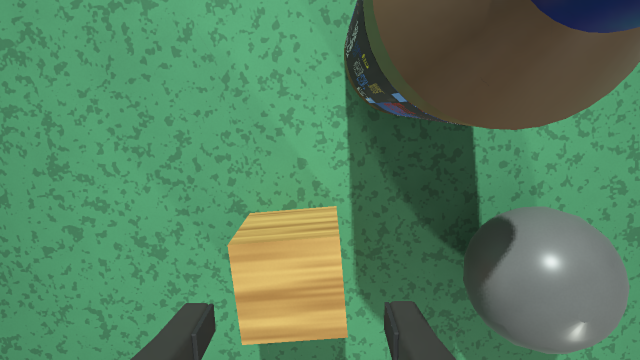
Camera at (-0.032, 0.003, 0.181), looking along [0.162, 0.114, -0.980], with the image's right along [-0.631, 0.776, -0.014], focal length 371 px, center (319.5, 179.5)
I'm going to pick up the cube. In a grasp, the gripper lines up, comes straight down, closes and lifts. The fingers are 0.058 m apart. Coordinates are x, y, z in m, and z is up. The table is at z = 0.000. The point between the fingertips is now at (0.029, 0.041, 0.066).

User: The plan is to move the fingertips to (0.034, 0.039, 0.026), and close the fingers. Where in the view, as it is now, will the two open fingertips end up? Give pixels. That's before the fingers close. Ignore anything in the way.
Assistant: (230, 273) and (359, 272)

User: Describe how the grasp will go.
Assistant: It's held firmly, and lifts cleanly.

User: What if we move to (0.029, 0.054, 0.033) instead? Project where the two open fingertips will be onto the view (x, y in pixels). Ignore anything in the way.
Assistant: (260, 291) and (394, 290)

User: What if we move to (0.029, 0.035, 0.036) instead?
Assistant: (224, 269) and (362, 268)

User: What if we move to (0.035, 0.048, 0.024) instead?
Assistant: (245, 282) and (372, 281)

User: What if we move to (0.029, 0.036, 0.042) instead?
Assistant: (220, 276) and (364, 275)

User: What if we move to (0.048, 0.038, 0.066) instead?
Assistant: (176, 349) and (342, 348)
